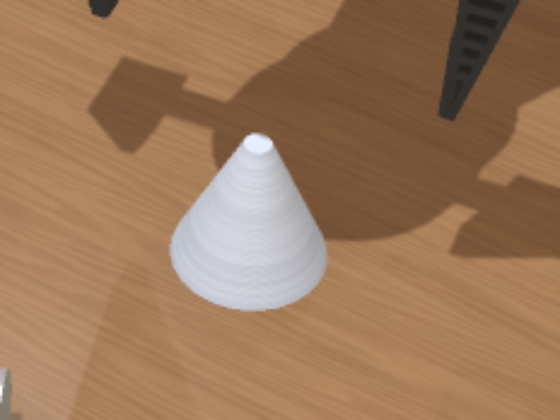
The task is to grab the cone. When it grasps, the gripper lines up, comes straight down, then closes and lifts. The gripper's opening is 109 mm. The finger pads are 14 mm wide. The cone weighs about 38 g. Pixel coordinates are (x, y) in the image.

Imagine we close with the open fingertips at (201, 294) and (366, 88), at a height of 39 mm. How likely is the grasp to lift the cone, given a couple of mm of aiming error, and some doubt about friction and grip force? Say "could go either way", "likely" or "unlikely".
could go either way
